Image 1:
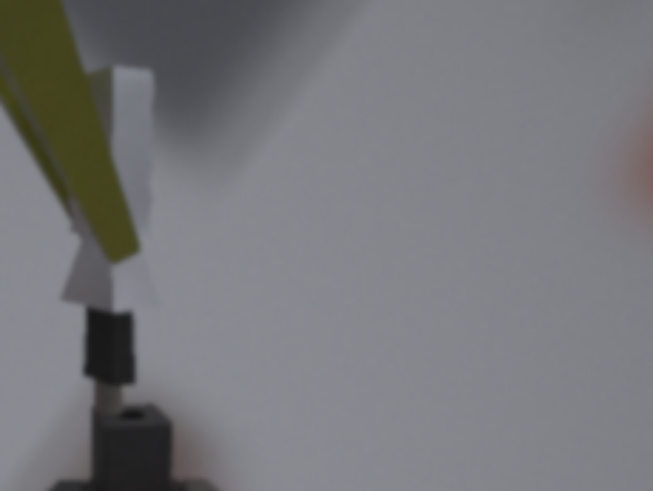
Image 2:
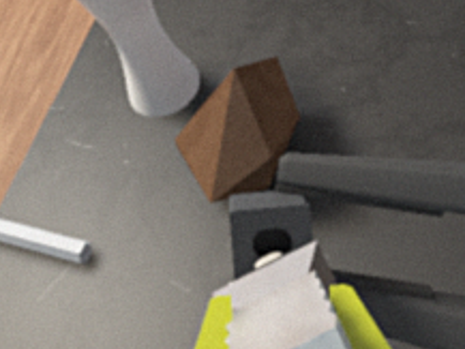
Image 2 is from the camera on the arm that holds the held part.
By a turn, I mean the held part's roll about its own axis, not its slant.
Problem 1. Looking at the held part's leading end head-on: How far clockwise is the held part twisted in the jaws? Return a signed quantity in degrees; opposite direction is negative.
21

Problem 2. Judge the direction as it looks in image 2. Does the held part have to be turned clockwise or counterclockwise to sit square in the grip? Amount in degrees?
clockwise, 21°

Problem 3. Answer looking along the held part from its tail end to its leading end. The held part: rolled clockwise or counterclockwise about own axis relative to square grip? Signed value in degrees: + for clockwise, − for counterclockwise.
-21
